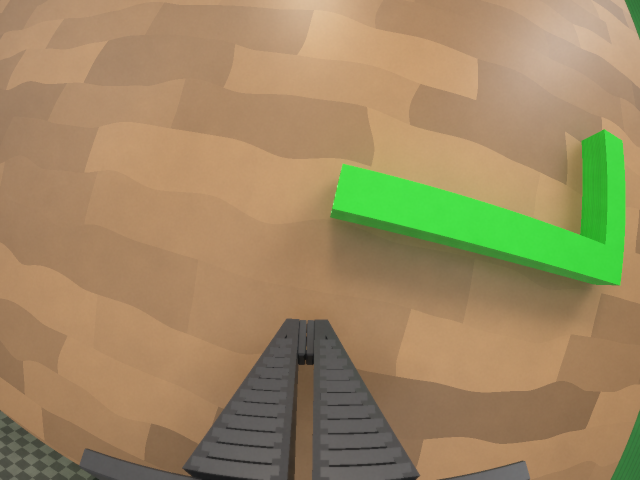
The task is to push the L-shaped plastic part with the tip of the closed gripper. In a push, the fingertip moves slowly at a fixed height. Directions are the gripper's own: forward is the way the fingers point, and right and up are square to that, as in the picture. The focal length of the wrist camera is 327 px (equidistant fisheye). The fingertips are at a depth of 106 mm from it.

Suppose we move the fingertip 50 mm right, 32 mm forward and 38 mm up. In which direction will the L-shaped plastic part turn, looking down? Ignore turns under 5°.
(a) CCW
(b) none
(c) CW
c
